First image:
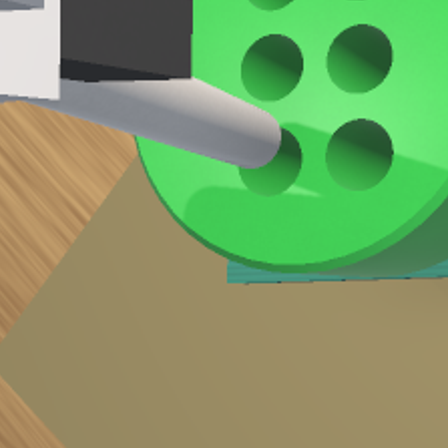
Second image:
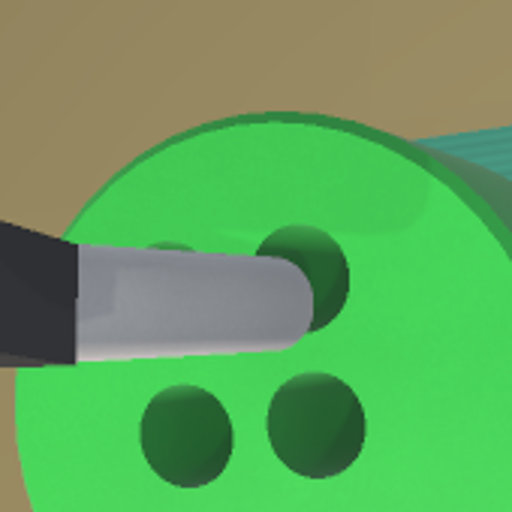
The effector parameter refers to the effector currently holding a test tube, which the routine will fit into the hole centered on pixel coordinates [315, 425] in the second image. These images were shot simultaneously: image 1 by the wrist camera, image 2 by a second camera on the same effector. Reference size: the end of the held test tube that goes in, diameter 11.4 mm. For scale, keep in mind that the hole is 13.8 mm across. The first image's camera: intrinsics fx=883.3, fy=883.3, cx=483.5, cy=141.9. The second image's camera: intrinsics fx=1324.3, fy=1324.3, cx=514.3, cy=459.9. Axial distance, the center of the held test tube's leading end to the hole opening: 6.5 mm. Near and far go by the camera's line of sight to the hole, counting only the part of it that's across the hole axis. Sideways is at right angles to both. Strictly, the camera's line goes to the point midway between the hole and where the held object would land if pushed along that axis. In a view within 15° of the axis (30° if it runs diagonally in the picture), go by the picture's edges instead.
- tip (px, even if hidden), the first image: [254, 139]
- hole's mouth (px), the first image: [271, 67]
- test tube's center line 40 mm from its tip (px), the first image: [136, 94]
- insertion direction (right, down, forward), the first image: [0.27, 0.16, 0.95]
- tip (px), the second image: [277, 304]
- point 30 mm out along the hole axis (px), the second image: [199, 449]
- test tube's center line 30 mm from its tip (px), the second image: [120, 303]
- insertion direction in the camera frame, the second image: [0.27, -0.11, 0.96]
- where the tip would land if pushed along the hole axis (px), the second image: [299, 304]
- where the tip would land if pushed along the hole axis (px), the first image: [271, 145]
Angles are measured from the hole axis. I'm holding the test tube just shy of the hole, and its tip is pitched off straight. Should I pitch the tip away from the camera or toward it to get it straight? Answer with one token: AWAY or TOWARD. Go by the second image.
AWAY
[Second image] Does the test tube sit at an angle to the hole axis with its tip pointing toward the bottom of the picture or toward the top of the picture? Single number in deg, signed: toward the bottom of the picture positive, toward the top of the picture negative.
1
